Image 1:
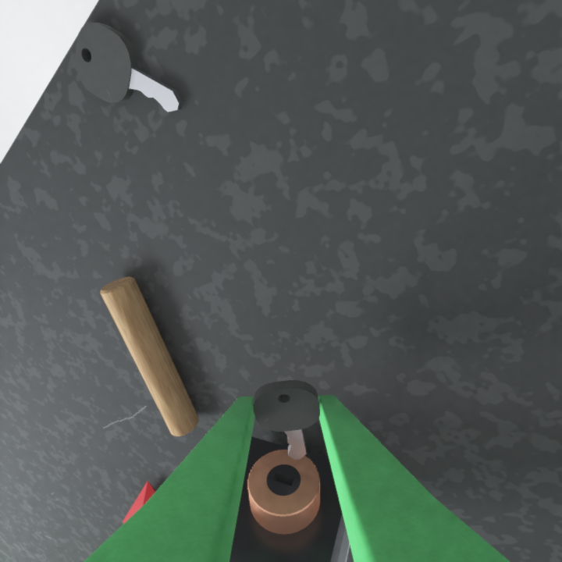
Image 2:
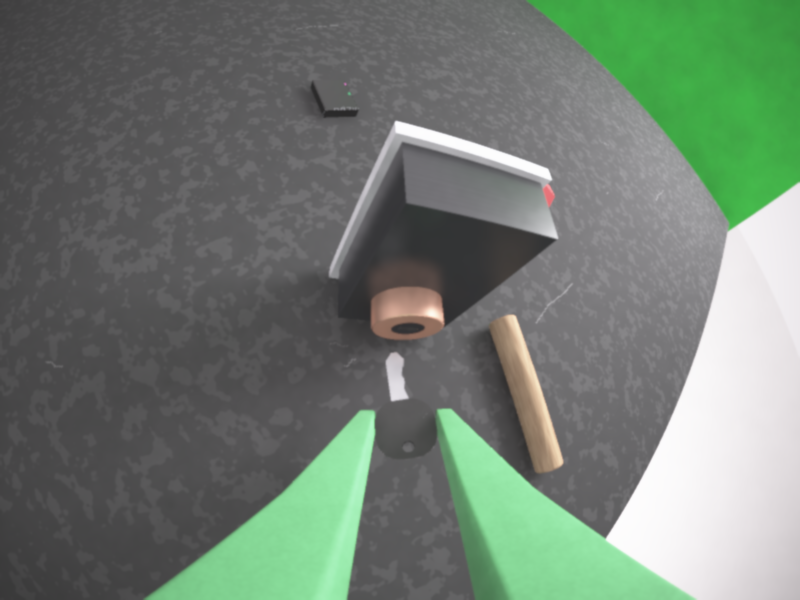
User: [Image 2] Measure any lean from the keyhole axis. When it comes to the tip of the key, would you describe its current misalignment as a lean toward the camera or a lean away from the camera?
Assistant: Away

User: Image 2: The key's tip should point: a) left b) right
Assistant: b

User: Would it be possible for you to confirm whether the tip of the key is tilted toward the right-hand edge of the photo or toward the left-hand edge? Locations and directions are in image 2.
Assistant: It is tilted toward the left-hand edge.

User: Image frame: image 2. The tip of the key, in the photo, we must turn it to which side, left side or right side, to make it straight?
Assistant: right

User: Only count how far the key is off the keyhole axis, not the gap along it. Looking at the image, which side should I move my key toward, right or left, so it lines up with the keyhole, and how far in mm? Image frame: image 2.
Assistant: Right, 5.6 mm

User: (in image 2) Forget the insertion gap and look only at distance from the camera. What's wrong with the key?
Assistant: Too far from the camera.

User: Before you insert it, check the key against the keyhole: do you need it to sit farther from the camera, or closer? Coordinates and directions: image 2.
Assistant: Closer

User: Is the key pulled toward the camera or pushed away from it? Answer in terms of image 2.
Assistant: pushed

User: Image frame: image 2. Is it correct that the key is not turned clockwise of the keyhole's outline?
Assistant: Yes

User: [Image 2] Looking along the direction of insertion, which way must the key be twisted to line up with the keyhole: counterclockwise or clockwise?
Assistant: clockwise

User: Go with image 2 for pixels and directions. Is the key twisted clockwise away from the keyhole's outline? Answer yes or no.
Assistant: No
